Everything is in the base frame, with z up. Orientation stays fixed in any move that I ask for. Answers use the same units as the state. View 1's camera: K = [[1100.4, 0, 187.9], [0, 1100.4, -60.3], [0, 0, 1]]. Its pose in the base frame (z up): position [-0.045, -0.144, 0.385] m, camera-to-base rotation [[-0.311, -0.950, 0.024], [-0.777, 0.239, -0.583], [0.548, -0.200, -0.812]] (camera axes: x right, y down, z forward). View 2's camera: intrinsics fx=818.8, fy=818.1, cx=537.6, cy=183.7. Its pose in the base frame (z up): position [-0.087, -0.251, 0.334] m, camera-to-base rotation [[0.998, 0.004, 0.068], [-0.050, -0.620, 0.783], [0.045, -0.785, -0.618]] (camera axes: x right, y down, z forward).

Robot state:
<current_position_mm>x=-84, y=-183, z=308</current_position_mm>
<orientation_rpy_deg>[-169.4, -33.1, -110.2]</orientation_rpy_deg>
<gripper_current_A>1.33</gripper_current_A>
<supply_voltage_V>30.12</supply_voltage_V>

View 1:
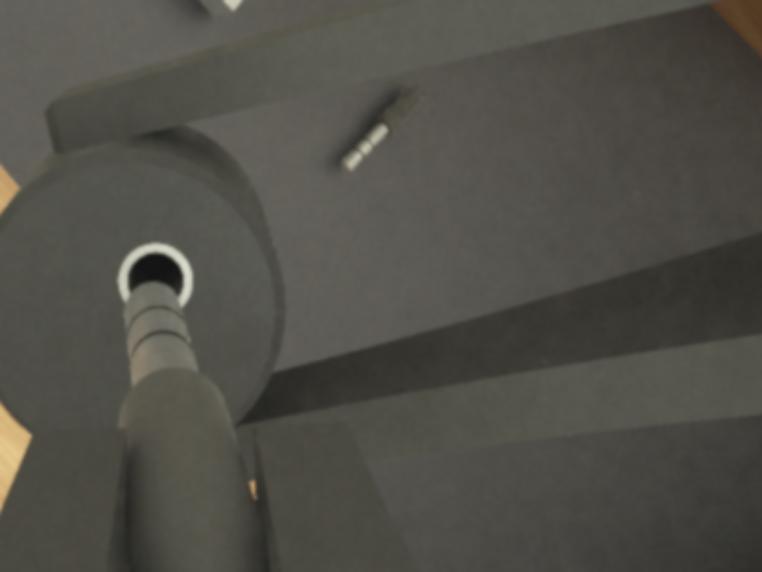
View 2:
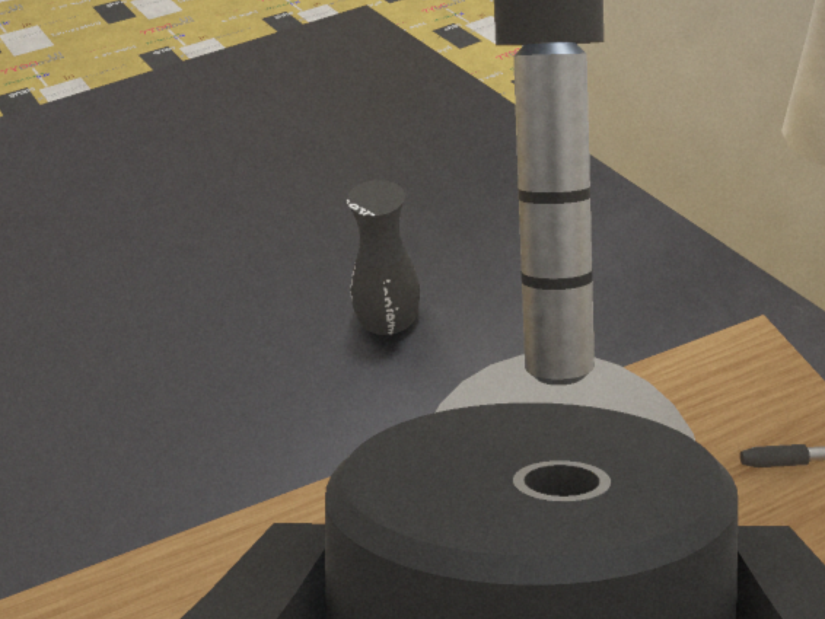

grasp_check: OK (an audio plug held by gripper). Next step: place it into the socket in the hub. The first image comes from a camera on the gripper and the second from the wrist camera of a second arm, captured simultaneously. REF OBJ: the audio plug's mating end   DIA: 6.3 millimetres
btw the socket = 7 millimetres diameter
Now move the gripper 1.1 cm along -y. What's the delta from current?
x=0, y=-11, z=0
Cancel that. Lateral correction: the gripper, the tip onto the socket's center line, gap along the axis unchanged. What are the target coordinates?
x=-84, y=-183, z=308
